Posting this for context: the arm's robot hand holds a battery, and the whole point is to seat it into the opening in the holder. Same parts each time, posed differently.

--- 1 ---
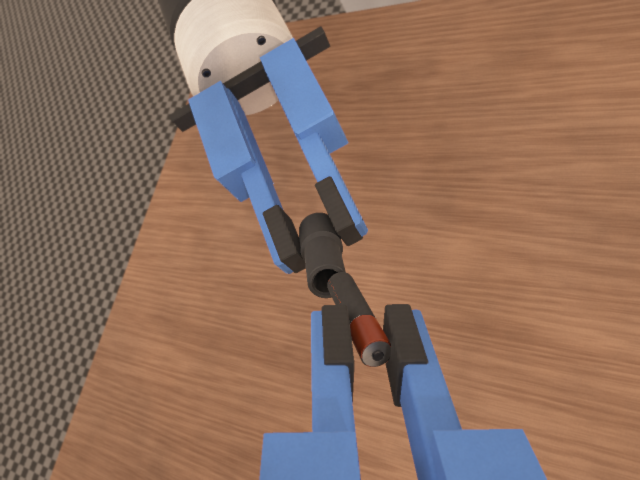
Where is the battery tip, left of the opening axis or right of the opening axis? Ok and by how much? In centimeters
0.48 cm right
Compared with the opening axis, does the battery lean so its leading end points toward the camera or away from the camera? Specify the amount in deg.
1° away

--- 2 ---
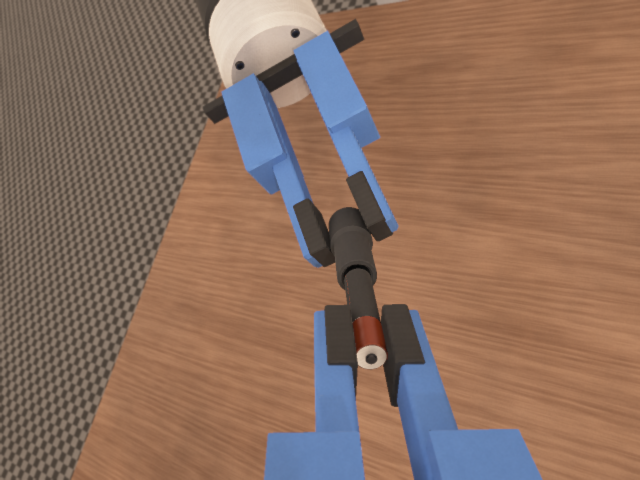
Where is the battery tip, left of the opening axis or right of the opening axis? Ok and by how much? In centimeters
0.00 cm
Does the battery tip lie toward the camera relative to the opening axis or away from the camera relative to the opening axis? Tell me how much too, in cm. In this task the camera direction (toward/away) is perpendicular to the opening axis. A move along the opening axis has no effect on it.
0.00 cm
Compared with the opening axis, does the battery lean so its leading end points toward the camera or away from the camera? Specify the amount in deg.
0°

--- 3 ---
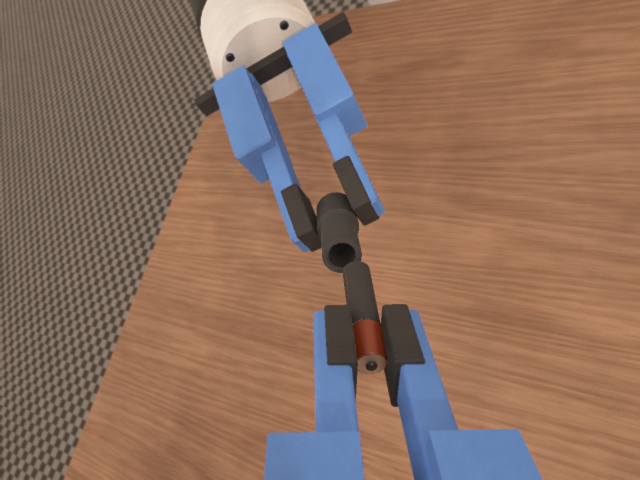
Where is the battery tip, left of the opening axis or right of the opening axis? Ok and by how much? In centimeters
0.45 cm right
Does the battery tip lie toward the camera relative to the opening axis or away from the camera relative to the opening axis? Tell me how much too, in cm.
0.27 cm away
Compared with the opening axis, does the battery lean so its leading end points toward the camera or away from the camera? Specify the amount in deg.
11° toward

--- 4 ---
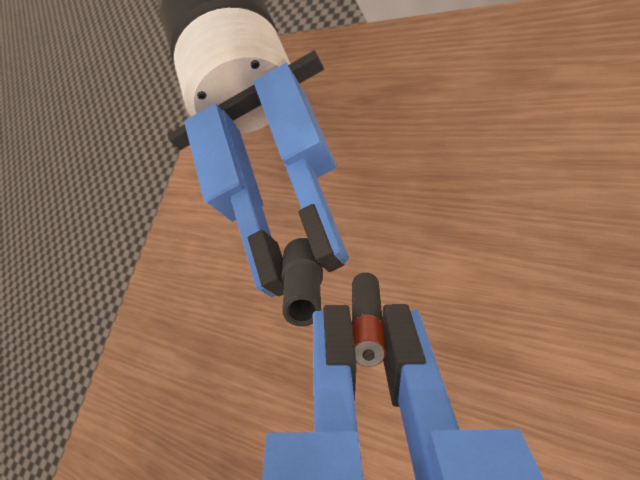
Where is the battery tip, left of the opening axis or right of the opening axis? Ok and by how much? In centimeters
2.61 cm right
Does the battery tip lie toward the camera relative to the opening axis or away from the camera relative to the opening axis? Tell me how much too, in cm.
1.13 cm toward
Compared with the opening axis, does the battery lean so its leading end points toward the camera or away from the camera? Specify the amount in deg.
5° away

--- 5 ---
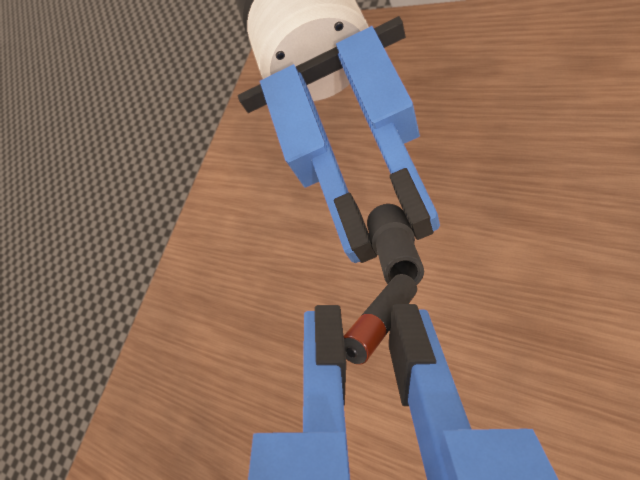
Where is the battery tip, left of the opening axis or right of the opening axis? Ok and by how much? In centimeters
0.13 cm left
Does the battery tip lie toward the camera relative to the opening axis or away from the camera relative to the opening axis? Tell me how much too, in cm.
0.23 cm away
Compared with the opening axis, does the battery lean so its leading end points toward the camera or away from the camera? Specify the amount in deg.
13° away

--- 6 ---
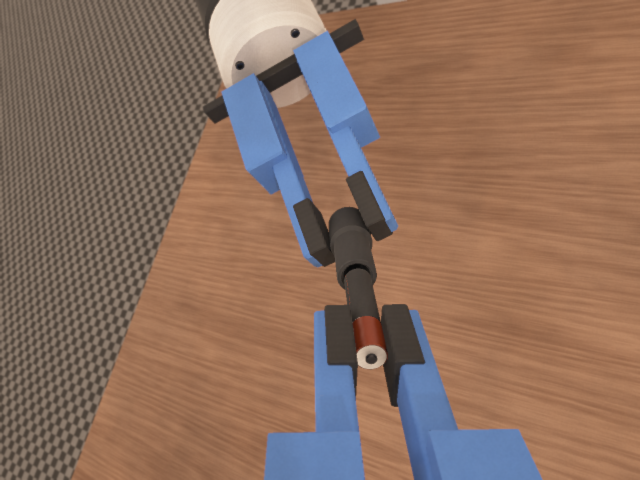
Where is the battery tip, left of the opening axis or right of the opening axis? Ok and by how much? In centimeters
0.01 cm right
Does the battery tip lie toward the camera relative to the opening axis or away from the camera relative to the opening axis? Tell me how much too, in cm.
0.02 cm toward
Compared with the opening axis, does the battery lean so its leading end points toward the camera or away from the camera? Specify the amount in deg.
0°

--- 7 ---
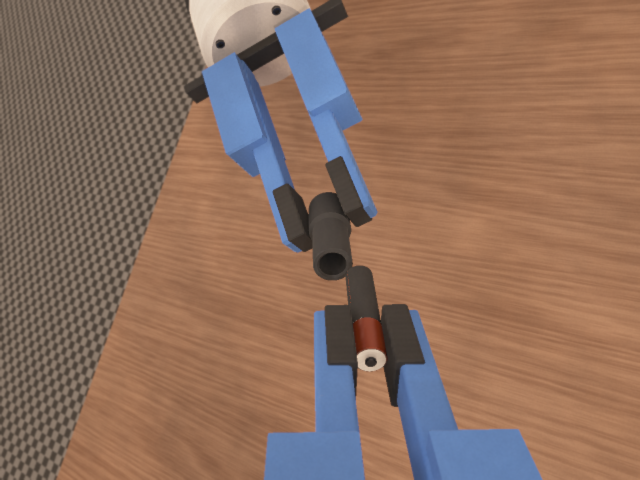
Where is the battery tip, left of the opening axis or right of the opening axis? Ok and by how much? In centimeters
0.96 cm right
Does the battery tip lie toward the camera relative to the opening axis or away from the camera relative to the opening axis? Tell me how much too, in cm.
0.24 cm away
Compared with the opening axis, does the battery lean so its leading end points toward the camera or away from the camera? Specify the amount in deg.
0°

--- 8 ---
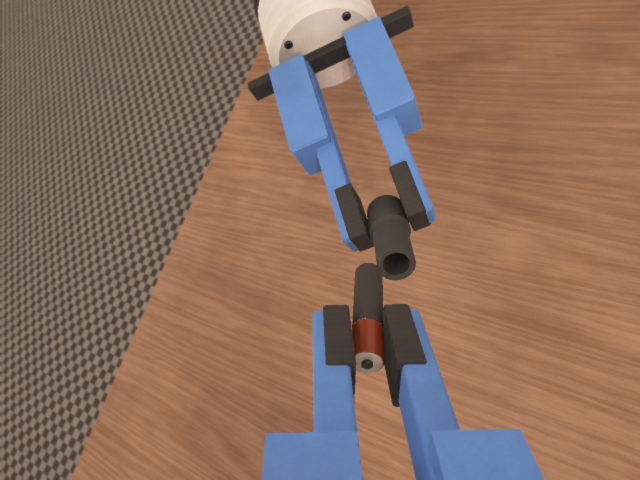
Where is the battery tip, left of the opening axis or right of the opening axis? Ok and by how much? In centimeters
1.12 cm left
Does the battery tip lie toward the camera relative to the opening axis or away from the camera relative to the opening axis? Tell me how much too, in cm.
0.58 cm toward
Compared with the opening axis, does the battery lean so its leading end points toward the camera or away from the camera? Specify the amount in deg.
3° toward
